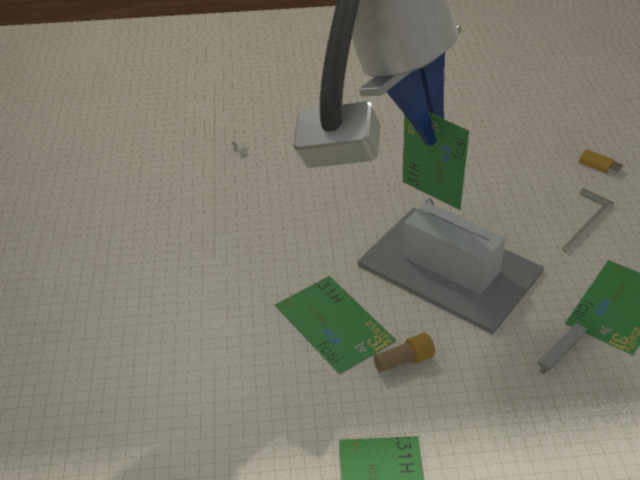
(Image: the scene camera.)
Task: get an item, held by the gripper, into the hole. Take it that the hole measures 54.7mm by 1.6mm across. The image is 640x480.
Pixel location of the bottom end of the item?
(430, 195)
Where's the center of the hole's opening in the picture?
(458, 226)
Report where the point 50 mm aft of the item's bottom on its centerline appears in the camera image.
(434, 151)
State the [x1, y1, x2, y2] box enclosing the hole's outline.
[429, 212, 489, 240]
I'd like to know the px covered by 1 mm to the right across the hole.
1.3
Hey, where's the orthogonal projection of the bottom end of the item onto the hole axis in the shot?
(460, 211)
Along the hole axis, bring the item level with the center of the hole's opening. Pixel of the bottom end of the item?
(429, 210)
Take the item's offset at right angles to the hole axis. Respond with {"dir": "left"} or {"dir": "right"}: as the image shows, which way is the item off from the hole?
{"dir": "left"}
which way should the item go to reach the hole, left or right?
right
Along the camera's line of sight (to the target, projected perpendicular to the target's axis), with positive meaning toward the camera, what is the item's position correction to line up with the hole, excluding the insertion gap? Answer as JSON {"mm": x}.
{"mm": 15.6}
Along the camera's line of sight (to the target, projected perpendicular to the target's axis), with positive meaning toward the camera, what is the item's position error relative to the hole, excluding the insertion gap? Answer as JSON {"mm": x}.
{"mm": -15.6}
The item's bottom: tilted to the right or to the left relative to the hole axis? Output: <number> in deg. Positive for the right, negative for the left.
0.7
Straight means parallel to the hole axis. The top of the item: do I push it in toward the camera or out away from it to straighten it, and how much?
Out away from the camera, 9.0 degrees
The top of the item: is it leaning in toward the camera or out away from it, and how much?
In toward the camera, 9.0 degrees
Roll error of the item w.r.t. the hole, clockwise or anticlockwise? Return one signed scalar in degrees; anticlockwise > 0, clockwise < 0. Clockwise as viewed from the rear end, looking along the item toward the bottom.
0.0
